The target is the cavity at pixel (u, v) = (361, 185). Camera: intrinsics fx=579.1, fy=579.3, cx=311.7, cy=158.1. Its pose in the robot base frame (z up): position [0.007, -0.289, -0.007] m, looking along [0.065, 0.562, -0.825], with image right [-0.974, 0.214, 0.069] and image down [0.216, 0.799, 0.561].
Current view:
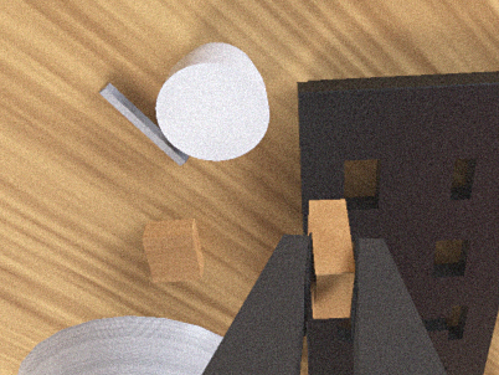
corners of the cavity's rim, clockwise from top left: (344, 161), (381, 159), (378, 208), (343, 210)
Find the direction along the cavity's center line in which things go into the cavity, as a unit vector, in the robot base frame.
[0.00, 0.00, -1.00]
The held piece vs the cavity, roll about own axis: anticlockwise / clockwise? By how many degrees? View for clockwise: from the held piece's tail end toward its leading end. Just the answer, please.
clockwise, 2°
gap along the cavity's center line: 40.4 mm
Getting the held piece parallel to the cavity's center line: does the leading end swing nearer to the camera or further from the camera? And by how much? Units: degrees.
further, 8°
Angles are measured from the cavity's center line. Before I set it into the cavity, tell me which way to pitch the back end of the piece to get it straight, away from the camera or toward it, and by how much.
Toward the camera by 8°
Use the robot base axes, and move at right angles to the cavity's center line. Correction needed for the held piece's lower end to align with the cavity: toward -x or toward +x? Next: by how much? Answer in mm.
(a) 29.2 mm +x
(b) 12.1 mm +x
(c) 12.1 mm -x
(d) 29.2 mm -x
c
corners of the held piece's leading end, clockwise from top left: (309, 199), (345, 198), (340, 244), (307, 245)
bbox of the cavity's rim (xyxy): [343, 159, 381, 210]
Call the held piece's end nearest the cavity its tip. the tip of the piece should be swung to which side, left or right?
left
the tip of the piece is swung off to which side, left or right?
right
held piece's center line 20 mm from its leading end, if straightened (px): (333, 277)
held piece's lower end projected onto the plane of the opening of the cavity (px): (314, 142)
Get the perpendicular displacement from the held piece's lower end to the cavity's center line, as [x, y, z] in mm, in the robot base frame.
[-12.1, 21.7, 0.0]
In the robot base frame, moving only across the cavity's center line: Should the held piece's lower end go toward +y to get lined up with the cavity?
yes
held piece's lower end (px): (325, 223)
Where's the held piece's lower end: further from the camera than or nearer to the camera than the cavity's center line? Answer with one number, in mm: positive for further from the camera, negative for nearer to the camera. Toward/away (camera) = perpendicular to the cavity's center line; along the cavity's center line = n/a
-21.2
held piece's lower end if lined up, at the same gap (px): (381, 269)
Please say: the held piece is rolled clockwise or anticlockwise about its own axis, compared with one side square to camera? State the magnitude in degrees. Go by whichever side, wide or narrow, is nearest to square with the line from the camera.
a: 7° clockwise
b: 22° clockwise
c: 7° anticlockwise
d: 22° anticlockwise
a
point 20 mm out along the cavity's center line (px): (370, 223)
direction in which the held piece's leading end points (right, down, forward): [-0.06, -0.67, 0.74]
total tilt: 8°
